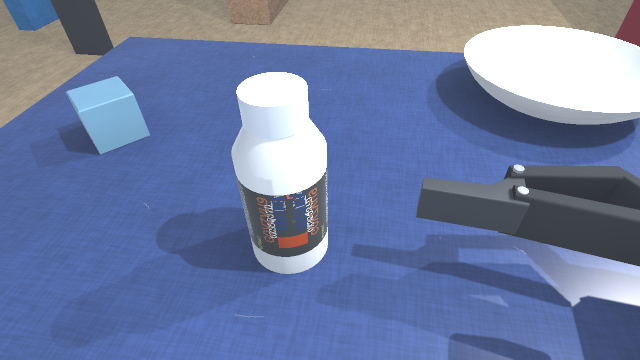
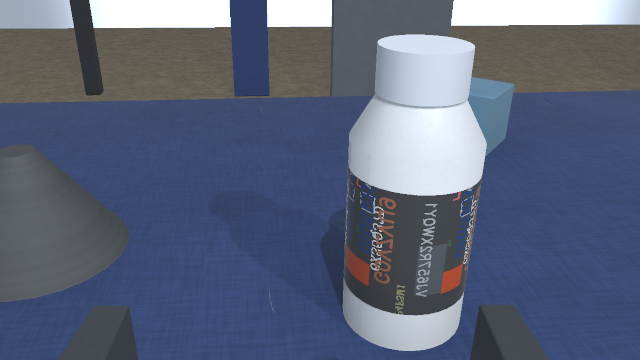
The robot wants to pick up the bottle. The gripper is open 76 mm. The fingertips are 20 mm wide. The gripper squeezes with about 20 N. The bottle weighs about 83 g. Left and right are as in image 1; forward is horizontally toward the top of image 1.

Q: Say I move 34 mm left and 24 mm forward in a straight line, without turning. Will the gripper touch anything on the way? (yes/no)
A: no
